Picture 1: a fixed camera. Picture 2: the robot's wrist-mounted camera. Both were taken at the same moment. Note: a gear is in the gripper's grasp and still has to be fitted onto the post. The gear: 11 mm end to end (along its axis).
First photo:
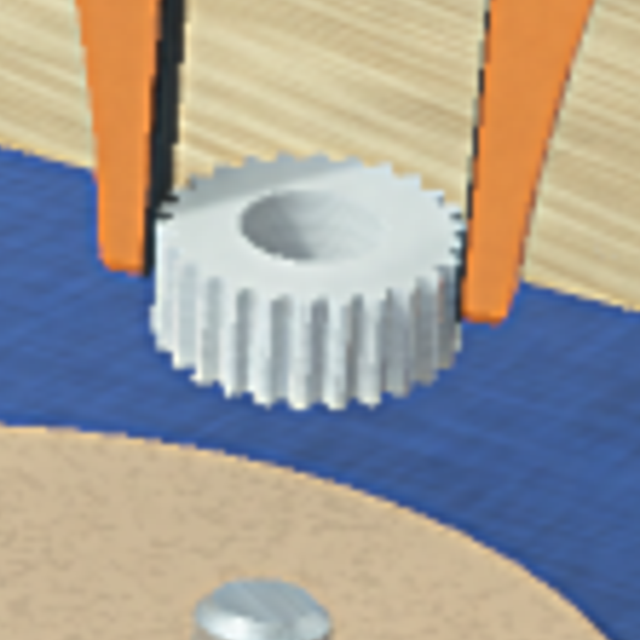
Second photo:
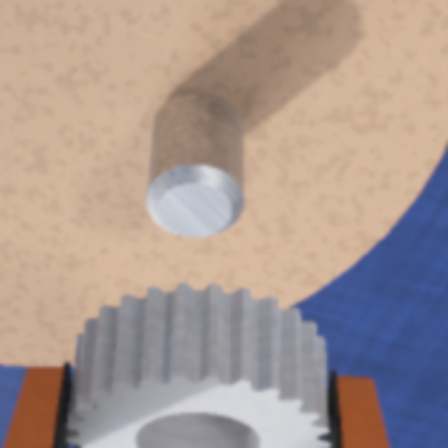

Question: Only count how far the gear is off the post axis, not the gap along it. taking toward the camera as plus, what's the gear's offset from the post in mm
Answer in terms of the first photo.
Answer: -3 mm
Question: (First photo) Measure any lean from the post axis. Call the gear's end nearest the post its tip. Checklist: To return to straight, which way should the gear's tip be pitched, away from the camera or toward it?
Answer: The tip should be pitched 10° toward the camera.
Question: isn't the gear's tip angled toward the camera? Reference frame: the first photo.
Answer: no
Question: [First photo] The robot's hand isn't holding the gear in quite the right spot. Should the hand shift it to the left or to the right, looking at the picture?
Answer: It should shift it to the left.
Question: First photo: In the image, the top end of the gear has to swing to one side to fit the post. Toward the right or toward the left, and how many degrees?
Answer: Toward the right, 2°
